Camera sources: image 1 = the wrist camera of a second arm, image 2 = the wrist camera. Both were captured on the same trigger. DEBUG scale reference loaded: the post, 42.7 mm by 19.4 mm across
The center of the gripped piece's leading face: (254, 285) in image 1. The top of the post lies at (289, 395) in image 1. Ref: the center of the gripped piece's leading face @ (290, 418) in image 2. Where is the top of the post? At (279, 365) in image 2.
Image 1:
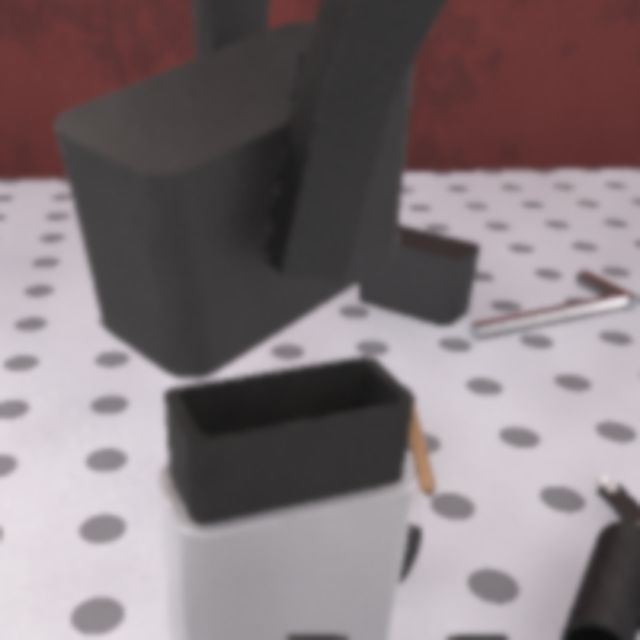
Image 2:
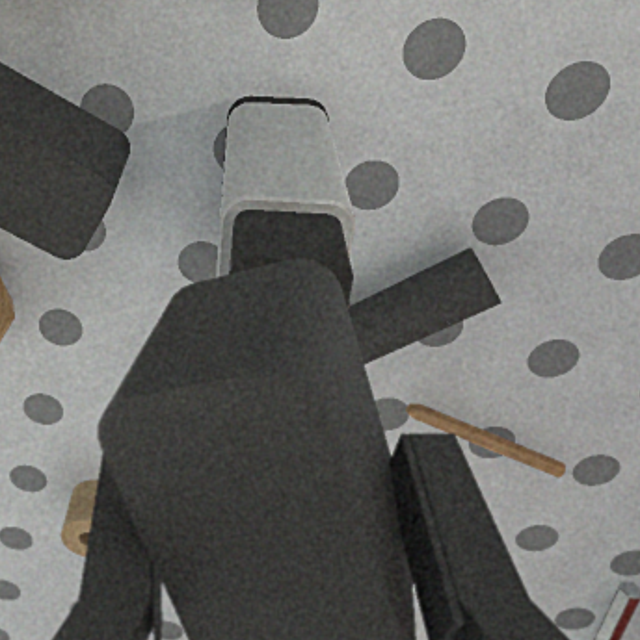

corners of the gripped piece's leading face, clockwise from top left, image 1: (88, 320), (303, 202), (410, 252), (190, 391)
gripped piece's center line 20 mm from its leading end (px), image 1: (246, 162)
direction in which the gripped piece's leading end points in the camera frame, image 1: [0.05, 0.66, 0.75]
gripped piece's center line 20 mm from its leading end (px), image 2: (273, 509)
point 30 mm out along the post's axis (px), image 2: (286, 496)
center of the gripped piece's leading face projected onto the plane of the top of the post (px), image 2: (284, 333)
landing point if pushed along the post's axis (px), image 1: (252, 401)

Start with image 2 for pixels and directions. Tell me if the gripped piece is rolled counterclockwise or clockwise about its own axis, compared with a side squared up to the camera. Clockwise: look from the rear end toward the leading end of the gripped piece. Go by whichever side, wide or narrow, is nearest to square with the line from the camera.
counterclockwise

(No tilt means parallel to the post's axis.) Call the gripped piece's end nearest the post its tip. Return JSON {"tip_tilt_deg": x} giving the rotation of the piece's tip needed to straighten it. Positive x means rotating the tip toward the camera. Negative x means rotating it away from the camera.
{"tip_tilt_deg": 9}

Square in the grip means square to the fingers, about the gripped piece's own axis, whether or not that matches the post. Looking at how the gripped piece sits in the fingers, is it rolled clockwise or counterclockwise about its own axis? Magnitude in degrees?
21 degrees counterclockwise

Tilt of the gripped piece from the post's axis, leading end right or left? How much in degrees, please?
8 degrees right

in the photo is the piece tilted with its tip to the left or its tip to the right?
right

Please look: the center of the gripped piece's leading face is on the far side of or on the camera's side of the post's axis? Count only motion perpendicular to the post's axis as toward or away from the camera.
camera's side

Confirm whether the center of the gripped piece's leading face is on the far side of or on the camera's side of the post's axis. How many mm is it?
6.8 mm to the camera's side

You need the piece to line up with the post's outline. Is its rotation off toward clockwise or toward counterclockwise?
It's off toward counterclockwise.

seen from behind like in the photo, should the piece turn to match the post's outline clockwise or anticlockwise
clockwise

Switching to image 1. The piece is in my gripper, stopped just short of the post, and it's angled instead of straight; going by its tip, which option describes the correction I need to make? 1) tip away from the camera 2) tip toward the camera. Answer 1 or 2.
2

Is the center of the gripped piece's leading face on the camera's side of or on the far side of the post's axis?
camera's side
